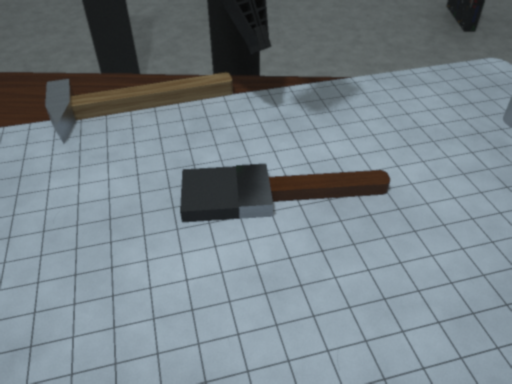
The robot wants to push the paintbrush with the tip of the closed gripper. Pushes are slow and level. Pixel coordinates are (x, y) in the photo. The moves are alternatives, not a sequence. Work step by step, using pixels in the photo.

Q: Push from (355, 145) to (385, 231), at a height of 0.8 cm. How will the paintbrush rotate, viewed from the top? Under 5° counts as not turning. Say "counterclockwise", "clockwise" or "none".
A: Center of mass: (264, 189)
Looking along the push, its line passes 8.5 cm left of the center of mass.
Pushing on the left turns it clockwise.
Answer: clockwise

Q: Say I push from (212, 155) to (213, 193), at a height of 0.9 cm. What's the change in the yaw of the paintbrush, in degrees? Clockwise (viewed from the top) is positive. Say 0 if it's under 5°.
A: Center of mass: (264, 189)
Looking along the push, its line passes 4.2 cm right of the center of mass.
Pushing on the right turns it counterclockwise.
Answer: -20

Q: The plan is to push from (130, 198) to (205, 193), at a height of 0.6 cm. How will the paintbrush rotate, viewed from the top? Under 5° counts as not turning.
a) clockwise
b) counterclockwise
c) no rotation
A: Center of mass: (264, 189)
The line of the push goes through the center of mass.
That leaves almost no lever to turn it.
Answer: c

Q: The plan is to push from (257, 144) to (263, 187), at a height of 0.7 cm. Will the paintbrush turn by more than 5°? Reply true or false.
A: Center of mass: (264, 189)
Looking along the push, its line passes 0.1 cm right of the center of mass.
That leaves almost no lever to turn it.
Answer: false
